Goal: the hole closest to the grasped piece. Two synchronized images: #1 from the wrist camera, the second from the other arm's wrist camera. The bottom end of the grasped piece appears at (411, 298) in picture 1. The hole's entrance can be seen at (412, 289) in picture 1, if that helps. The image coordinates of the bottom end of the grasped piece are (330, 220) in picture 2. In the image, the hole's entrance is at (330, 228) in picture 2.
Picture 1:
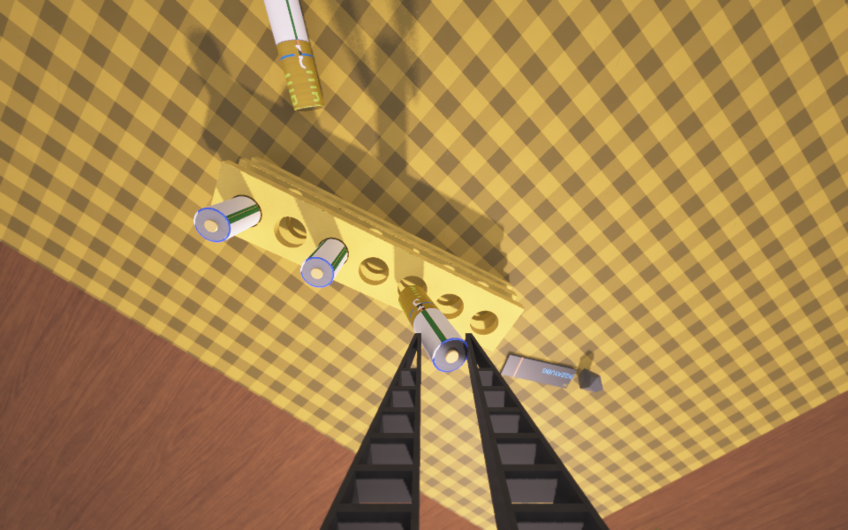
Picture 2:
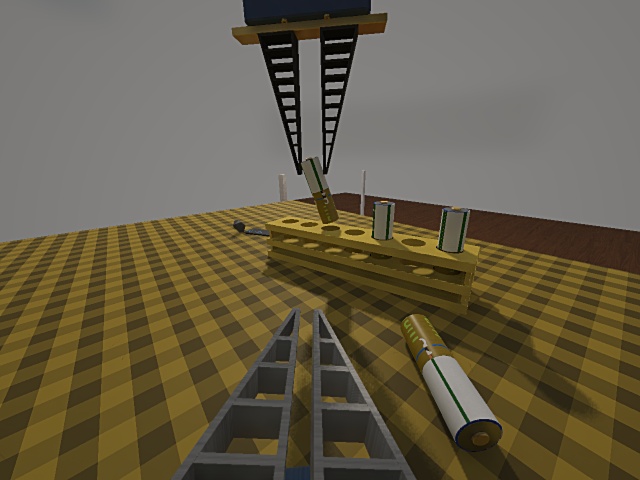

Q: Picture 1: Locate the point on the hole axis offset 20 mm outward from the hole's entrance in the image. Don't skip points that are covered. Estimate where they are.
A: (411, 304)
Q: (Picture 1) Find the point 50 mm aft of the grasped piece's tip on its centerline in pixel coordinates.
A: (439, 338)
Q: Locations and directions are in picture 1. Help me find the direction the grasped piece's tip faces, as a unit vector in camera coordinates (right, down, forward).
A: [-0.31, -0.31, 0.90]
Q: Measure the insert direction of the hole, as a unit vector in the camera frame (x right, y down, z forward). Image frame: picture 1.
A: [0.00, -0.39, 0.92]
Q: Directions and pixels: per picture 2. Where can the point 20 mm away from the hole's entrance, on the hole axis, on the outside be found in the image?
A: (330, 209)
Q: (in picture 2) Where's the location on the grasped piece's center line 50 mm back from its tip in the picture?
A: (314, 174)
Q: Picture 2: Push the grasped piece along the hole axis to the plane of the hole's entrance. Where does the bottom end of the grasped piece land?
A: (330, 227)
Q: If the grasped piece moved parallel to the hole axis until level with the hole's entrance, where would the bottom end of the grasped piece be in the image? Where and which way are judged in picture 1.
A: (412, 292)
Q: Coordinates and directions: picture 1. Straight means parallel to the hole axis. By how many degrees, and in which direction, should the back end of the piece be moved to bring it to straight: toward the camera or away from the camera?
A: 5°, away from the camera
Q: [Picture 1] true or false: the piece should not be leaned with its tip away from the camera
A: true
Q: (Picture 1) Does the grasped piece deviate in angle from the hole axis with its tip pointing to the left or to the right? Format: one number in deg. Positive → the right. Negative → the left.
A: -18
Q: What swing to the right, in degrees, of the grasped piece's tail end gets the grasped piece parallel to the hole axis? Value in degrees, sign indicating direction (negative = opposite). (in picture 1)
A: -18
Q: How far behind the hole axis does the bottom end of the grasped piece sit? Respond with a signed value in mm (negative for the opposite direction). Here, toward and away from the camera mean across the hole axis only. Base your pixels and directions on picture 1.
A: +2.4
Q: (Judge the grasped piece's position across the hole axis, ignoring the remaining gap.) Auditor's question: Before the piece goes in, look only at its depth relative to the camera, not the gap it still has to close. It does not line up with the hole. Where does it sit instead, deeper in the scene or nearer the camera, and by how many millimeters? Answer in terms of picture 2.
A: Deeper in the scene, 2.4 mm
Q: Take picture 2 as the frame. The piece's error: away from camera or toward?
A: Away from the camera.
